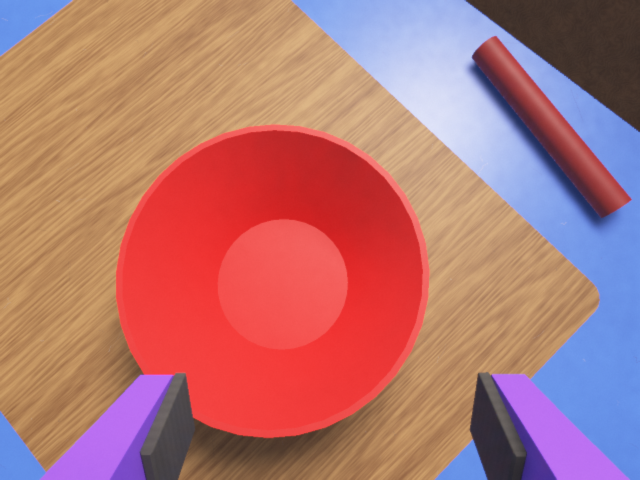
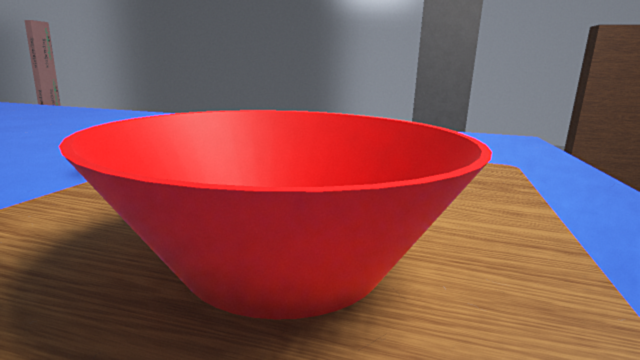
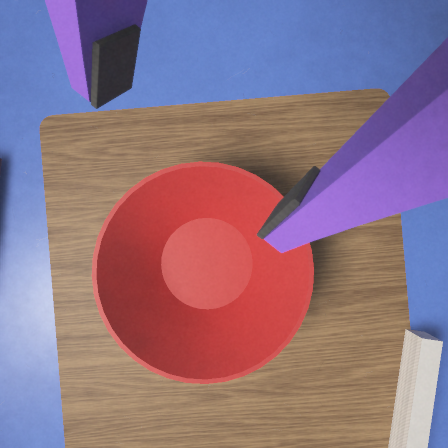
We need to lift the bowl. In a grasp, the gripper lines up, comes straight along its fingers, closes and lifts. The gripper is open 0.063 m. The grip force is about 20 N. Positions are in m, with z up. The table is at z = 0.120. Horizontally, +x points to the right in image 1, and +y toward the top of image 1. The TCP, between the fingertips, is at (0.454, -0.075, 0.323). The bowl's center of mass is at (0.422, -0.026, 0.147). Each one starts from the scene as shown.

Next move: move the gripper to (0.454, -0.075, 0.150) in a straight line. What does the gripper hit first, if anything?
The bowl

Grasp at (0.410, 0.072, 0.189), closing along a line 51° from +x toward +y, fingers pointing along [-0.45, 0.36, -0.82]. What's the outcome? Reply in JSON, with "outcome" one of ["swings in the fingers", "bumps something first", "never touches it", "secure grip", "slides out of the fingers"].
{"outcome": "never touches it"}

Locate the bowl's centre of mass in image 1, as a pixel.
(278, 278)

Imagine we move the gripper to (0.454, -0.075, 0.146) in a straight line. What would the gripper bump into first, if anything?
The bowl

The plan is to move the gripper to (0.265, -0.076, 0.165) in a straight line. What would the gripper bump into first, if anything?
Nothing

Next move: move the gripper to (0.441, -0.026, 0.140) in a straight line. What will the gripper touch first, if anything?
The bowl
